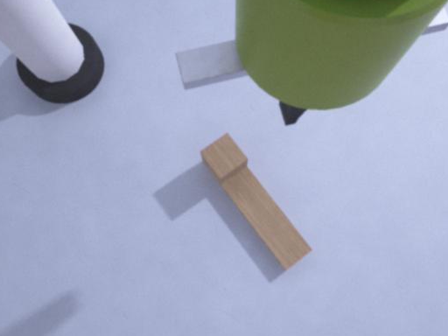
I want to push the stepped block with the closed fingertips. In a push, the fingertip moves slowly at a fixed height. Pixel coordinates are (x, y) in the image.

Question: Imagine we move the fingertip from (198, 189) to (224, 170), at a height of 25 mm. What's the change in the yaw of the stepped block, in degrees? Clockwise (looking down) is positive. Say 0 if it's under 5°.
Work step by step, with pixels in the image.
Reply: In the image, it goes mostly right.
The center of mass is at (245, 189).
The push's line passes above the center of mass.
Pushing right, above the center of mass, turns it clockwise.
Answer: 11
